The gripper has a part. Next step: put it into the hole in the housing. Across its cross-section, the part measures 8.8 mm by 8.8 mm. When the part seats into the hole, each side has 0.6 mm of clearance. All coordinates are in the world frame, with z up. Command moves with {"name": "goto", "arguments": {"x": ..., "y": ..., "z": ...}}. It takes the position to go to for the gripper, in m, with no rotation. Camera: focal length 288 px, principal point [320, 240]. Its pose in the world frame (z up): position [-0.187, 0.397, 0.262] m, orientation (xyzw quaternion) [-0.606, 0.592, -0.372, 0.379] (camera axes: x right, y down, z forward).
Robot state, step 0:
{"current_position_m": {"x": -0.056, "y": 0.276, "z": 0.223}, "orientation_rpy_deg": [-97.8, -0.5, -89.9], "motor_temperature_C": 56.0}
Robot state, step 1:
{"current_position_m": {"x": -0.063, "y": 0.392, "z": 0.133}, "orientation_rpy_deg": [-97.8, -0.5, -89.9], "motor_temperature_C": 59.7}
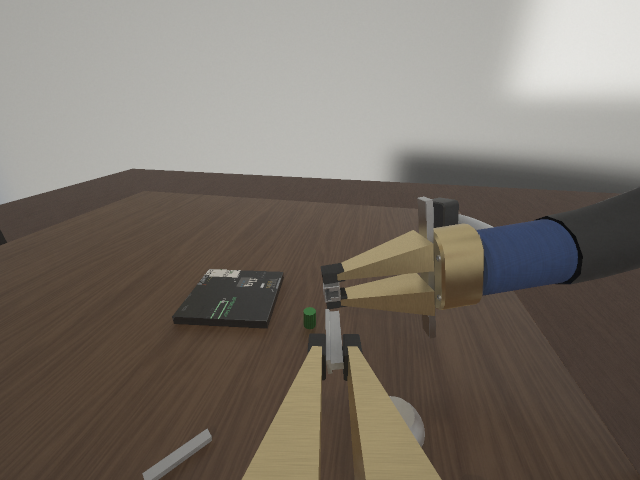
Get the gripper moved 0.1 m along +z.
{"name": "goto", "arguments": {"x": -0.063, "y": 0.392, "z": 0.233}}
